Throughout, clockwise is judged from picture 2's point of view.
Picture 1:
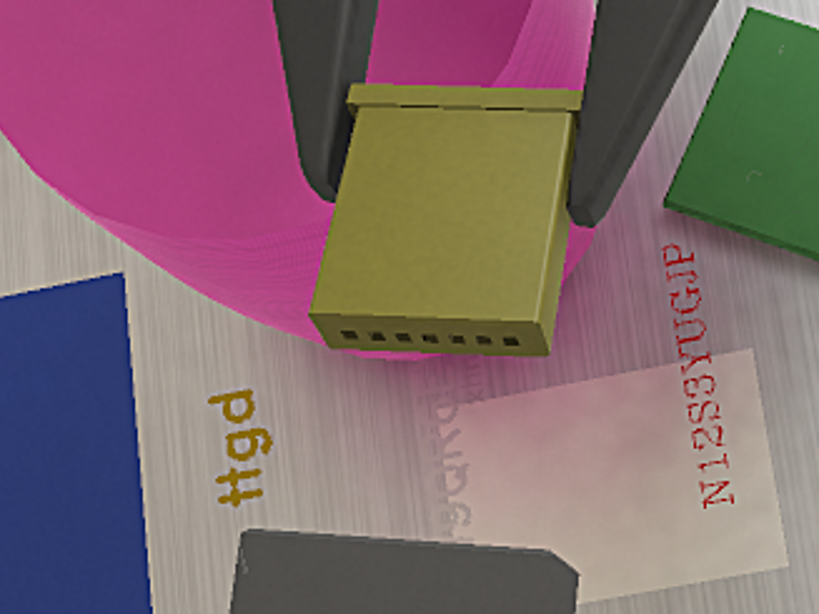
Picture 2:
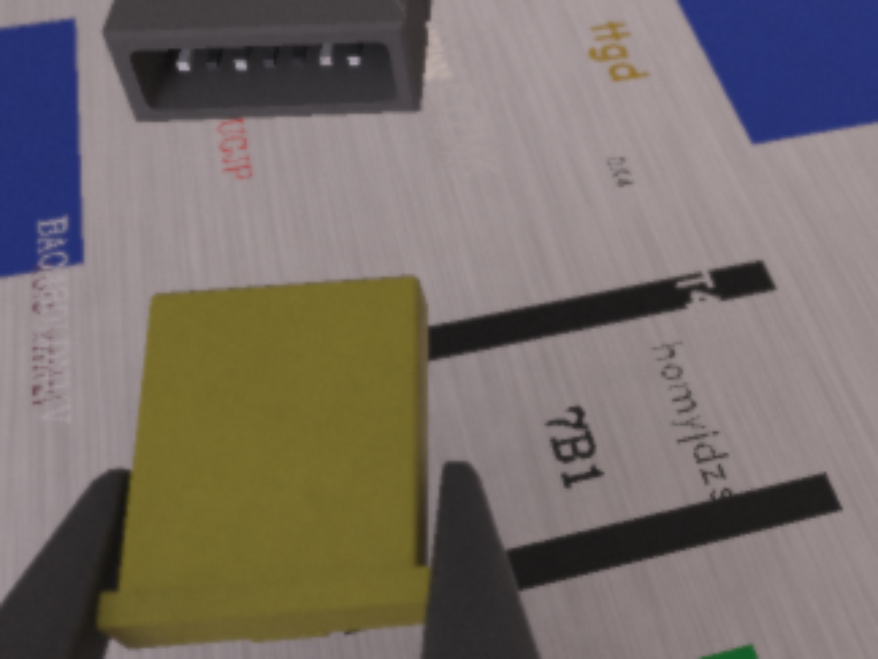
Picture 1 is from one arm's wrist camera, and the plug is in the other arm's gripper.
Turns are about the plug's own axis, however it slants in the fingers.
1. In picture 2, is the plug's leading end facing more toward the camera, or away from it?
away
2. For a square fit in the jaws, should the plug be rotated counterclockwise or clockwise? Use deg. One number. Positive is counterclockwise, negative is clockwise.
1
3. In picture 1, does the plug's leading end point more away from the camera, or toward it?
toward
